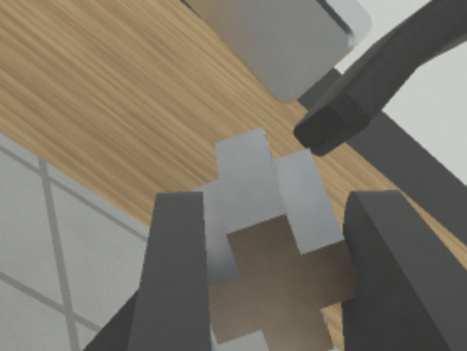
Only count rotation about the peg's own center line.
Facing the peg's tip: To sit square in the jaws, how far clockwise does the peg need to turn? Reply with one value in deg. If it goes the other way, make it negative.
-20

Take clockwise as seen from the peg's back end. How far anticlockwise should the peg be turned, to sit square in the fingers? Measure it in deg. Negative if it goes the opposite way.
-20

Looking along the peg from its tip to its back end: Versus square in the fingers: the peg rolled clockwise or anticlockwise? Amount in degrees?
20° clockwise

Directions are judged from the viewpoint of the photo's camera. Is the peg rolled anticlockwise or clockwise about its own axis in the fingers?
anticlockwise

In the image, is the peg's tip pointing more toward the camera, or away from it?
away
